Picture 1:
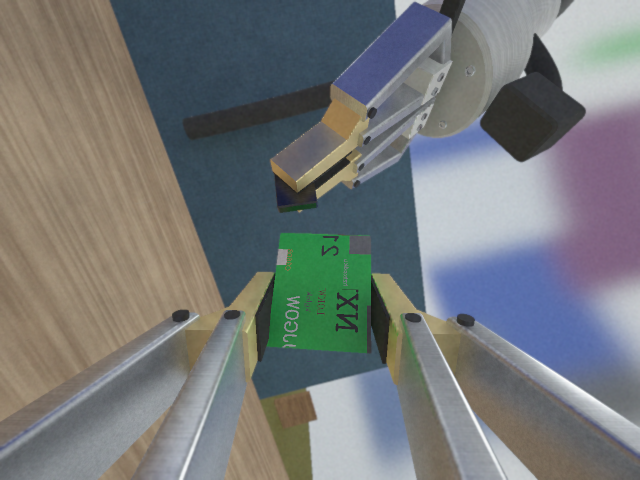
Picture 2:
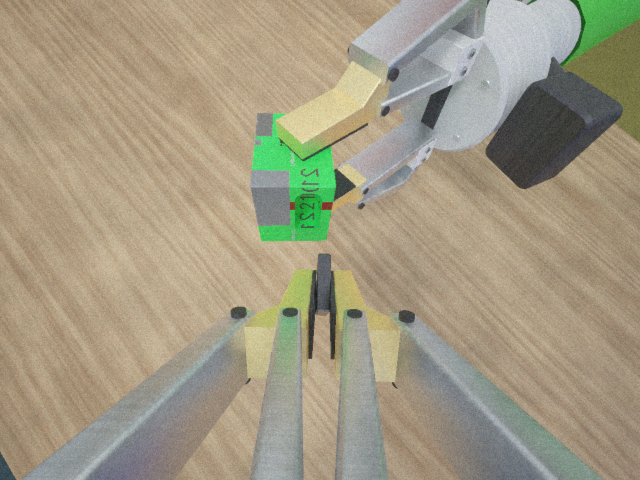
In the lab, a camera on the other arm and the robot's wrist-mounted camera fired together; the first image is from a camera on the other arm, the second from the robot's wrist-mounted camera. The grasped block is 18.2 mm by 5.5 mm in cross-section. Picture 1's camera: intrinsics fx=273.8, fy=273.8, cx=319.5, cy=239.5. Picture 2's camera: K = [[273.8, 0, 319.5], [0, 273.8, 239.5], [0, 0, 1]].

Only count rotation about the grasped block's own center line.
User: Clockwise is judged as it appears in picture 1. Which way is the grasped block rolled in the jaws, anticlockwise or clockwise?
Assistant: anticlockwise
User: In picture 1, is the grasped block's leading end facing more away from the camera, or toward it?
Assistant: toward
